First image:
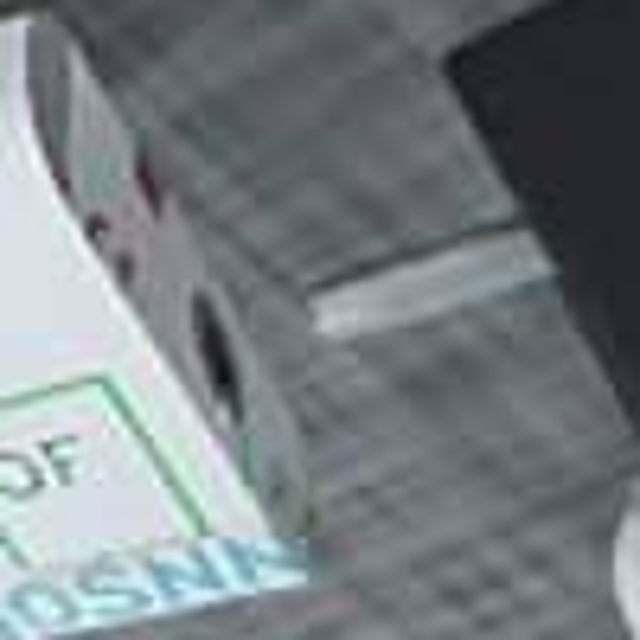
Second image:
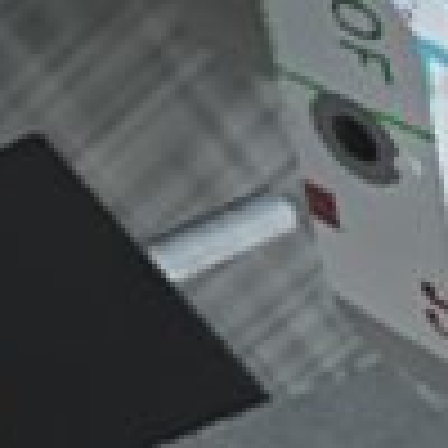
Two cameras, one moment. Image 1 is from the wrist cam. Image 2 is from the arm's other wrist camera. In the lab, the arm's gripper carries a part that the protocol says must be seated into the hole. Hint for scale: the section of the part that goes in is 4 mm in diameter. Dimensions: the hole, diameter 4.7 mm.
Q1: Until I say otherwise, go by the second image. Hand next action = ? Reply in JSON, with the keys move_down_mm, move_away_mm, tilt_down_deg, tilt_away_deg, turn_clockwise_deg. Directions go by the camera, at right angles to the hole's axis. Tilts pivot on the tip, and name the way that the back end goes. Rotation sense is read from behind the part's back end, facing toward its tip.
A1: {"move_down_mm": -1.7, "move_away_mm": -0.8, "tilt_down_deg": 6, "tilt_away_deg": -3, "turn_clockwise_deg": 0}
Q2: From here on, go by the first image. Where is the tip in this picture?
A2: (311, 318)
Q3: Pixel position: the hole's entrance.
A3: (217, 356)
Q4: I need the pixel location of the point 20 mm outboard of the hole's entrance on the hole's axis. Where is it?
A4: (535, 270)
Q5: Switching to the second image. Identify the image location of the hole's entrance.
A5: (355, 138)
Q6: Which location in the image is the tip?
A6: (285, 204)
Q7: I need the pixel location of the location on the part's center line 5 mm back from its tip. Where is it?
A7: (223, 232)
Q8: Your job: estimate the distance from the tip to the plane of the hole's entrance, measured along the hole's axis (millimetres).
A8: 6.8
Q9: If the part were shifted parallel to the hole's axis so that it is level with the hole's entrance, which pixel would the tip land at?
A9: (365, 158)
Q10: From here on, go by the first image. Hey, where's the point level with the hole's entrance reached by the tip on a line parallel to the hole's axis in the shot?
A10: (207, 347)
